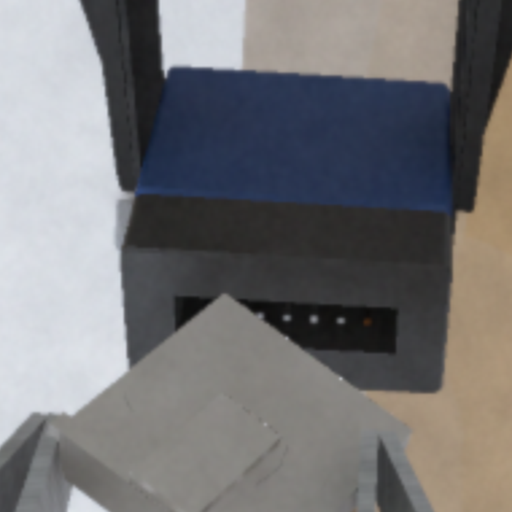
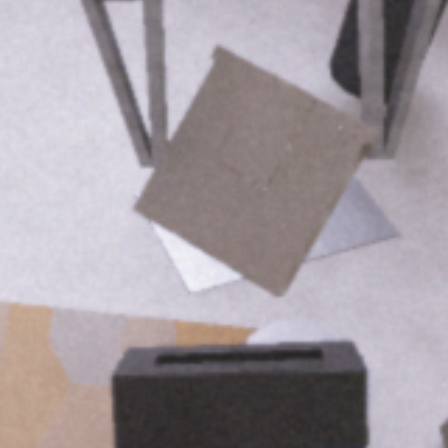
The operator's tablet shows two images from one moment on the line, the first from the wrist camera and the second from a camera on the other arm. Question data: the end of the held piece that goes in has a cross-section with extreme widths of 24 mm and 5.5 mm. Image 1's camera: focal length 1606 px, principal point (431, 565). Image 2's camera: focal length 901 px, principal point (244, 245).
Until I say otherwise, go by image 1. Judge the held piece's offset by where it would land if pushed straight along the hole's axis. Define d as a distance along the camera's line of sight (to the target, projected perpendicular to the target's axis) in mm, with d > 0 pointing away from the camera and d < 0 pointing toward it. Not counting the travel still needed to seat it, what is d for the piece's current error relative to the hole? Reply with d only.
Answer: -6

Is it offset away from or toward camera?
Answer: Toward

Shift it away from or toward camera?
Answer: Away

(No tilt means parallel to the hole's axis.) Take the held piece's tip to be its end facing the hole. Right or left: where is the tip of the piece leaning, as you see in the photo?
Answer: right

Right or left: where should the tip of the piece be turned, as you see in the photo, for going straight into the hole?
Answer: left

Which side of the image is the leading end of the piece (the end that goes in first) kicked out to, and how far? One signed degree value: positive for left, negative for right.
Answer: -31°

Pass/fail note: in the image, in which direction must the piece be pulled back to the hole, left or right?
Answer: Left

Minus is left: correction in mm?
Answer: -3 mm

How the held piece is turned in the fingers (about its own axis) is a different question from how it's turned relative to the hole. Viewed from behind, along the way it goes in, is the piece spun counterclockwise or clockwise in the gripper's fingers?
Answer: clockwise

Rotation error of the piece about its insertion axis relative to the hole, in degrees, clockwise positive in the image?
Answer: +16

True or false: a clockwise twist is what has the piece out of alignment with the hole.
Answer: True

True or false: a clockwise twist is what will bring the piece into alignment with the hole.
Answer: False

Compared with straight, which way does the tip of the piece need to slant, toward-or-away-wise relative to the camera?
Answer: Away from the camera

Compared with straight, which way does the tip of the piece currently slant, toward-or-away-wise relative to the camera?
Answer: Toward the camera

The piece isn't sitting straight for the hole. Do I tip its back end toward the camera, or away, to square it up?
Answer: Toward
